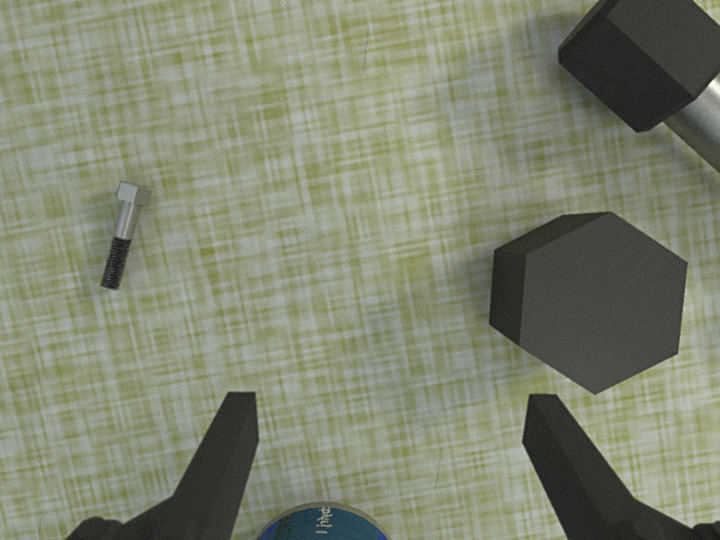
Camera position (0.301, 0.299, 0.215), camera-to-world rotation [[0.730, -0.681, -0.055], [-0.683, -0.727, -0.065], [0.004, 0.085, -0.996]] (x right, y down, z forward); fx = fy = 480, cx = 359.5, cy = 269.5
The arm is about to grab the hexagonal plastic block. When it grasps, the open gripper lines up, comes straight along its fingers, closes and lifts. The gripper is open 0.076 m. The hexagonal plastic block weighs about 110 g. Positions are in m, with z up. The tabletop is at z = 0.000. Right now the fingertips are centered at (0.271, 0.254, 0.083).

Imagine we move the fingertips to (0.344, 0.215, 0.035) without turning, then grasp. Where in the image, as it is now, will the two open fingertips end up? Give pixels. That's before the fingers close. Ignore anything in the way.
(494, 313) and (693, 314)

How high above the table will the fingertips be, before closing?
0.035 m

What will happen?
It's held firmly, and lifts cleanly.
